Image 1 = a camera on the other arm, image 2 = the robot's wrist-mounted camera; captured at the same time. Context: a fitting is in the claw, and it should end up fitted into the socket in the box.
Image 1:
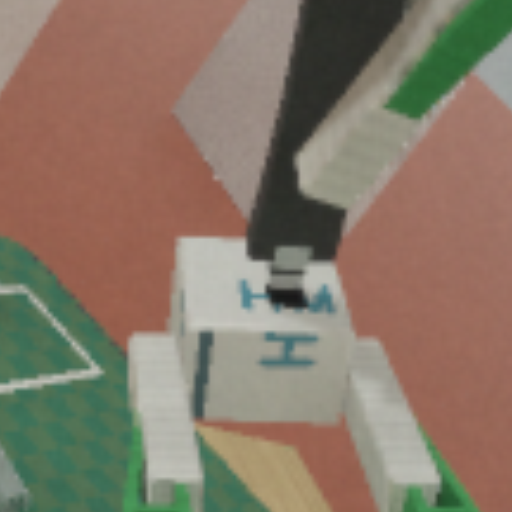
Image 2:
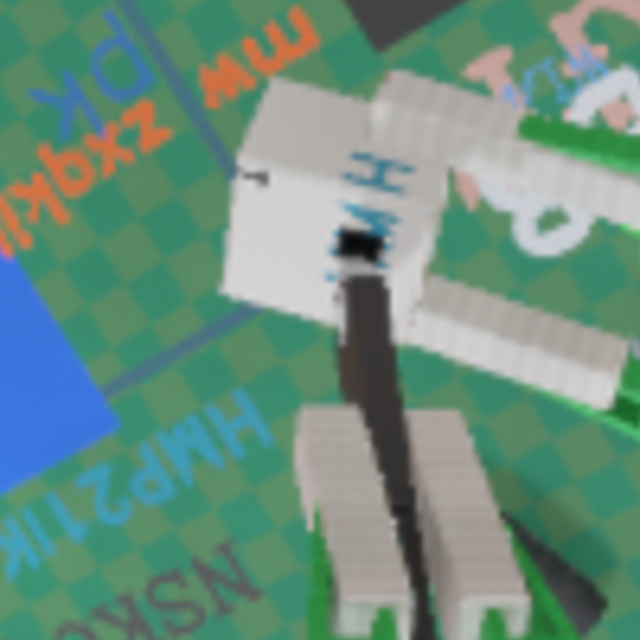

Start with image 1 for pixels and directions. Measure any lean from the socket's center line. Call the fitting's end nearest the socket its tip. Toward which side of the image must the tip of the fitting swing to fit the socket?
Right
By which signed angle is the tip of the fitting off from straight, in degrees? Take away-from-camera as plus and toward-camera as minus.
+18.5°
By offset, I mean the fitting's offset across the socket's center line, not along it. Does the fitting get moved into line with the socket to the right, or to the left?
right
